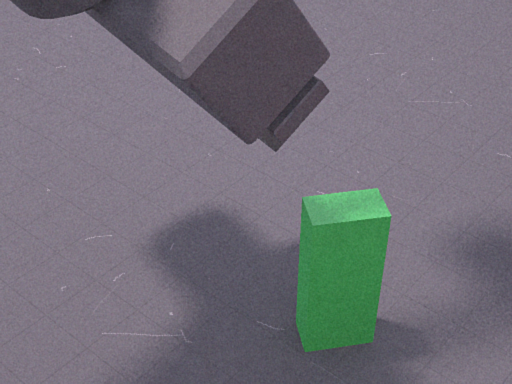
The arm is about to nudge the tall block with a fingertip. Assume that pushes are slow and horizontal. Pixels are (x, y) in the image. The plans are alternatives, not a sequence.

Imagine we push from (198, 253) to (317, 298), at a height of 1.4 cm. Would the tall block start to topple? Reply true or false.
false

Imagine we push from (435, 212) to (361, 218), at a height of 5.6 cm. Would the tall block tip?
Yes.

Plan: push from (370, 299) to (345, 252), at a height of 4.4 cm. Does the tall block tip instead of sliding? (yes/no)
yes
